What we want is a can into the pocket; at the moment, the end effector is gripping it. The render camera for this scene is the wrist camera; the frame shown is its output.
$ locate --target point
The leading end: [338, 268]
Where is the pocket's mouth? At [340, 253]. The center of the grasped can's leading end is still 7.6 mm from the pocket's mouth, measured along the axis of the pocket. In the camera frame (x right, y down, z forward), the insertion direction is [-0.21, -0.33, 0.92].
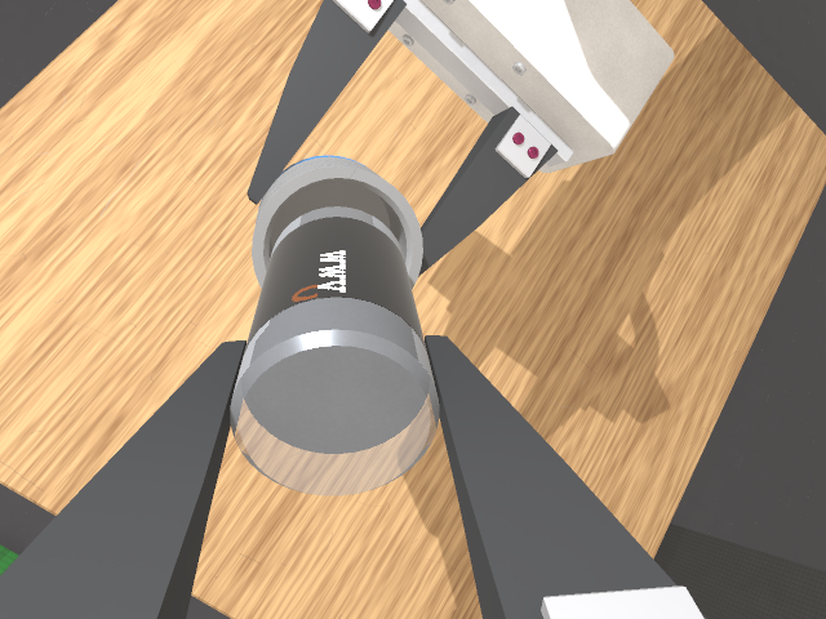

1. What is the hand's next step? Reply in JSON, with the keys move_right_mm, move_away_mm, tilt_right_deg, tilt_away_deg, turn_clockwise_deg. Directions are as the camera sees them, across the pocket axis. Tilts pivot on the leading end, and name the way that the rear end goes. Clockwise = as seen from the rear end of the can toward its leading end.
{"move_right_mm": 2.0, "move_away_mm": -1.9, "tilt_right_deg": 8, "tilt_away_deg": -6, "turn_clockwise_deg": 0}
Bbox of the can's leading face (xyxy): [278, 211, 397, 319]
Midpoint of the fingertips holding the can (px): [337, 344]
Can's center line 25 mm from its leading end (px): [338, 307]
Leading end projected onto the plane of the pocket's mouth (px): [336, 261]
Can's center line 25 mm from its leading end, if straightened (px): [347, 294]
